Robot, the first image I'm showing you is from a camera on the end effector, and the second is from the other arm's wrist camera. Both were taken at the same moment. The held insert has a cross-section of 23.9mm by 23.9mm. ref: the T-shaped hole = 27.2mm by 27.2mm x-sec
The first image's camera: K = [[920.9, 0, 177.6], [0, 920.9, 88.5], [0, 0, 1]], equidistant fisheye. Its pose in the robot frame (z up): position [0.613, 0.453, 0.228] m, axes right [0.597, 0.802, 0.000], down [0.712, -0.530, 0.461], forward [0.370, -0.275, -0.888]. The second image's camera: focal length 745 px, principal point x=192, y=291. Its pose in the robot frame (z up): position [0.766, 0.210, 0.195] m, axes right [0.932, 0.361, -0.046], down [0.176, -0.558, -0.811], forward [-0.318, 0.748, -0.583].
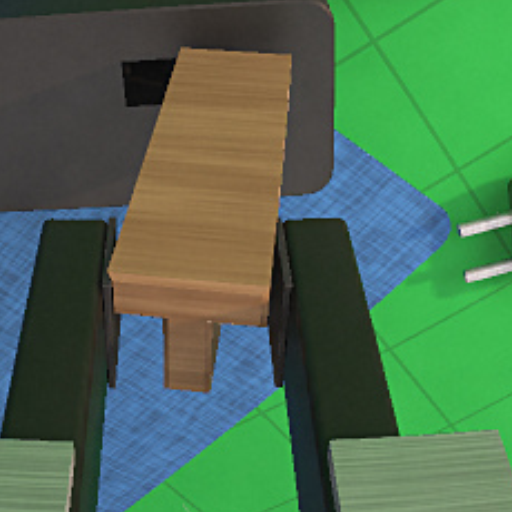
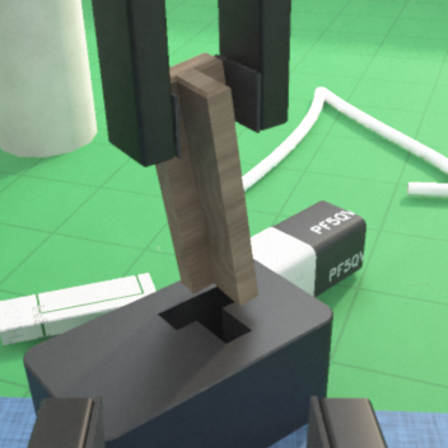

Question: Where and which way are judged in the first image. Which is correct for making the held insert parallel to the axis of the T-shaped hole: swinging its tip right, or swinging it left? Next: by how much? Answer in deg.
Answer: left, 9°

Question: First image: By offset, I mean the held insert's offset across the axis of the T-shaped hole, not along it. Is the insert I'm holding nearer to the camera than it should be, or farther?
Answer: It's nearer than it should be.

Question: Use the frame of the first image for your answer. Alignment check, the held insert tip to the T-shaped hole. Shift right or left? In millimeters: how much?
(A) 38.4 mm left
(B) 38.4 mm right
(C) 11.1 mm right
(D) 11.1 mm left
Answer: D

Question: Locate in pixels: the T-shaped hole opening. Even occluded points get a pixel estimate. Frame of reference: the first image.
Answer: x=186, y=111

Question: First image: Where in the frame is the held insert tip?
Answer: x=235, y=97

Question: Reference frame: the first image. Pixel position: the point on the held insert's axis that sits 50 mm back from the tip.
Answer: x=208, y=235

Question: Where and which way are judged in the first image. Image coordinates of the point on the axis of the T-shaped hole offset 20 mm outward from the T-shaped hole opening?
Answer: x=187, y=157

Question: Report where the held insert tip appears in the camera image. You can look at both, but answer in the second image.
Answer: x=229, y=285

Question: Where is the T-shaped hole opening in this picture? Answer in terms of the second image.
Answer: x=213, y=317

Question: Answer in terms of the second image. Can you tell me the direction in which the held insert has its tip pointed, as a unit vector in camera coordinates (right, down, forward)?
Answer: [0.16, 0.74, 0.65]

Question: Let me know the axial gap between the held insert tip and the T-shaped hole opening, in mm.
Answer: 5.0 mm

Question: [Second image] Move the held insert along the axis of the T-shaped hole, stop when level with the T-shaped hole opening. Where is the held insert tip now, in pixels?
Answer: x=229, y=297

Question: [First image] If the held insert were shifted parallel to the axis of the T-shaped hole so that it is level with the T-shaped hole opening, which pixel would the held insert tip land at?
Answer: x=233, y=87

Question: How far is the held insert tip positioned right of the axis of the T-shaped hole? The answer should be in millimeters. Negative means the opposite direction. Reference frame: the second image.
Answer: 5.6

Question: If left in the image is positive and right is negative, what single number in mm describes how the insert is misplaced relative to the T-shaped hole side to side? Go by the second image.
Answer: -5.6 mm
